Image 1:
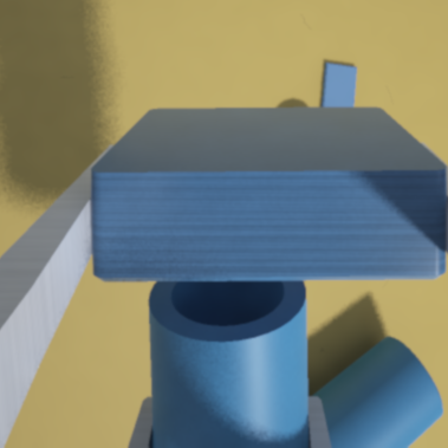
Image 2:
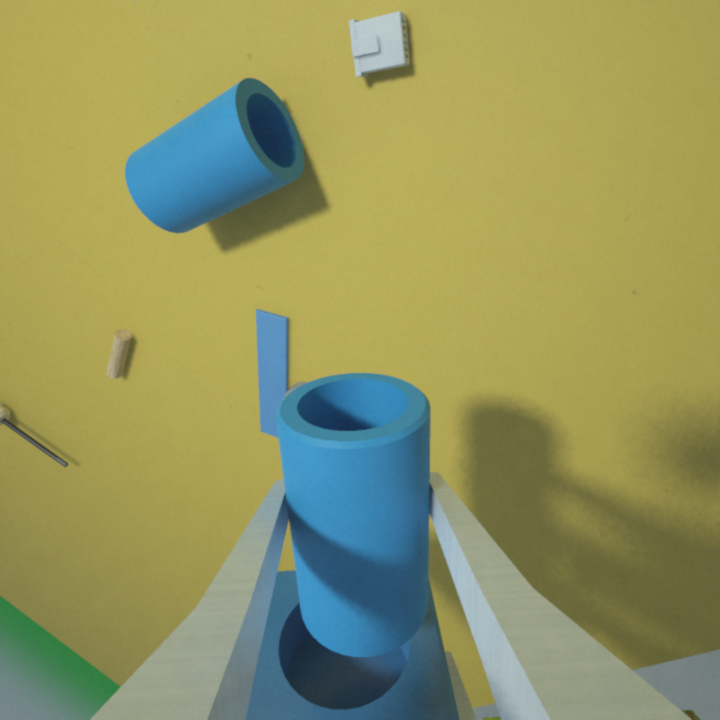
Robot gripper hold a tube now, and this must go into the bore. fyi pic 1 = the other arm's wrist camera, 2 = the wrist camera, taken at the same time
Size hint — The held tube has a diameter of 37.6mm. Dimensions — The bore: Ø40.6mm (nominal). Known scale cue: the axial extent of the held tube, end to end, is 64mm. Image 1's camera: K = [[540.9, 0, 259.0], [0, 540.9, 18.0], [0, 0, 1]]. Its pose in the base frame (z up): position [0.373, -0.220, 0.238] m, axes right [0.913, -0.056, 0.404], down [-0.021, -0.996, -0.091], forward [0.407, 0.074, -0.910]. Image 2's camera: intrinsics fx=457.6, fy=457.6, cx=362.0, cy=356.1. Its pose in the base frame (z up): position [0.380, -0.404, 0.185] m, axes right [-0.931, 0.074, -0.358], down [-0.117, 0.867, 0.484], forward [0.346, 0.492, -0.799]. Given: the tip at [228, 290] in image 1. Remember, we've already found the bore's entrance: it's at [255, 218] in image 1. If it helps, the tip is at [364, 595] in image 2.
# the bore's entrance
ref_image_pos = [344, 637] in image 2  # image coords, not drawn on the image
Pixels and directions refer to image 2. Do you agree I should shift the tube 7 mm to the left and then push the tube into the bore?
Yes. It's already straight, so go ahead.
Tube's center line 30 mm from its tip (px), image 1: [231, 409]
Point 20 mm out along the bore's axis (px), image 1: [255, 300]
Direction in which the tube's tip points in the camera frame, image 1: [-0.02, -1.00, -0.06]
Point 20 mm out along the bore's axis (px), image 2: [341, 591]
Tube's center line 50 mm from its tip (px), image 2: [355, 451]
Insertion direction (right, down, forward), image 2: [0.03, 0.92, 0.39]
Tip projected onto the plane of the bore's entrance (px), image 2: [365, 635]
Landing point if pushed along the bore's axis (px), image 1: [227, 218]
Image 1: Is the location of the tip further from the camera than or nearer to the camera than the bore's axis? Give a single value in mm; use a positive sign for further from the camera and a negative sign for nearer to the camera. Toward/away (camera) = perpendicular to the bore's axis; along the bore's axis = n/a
1
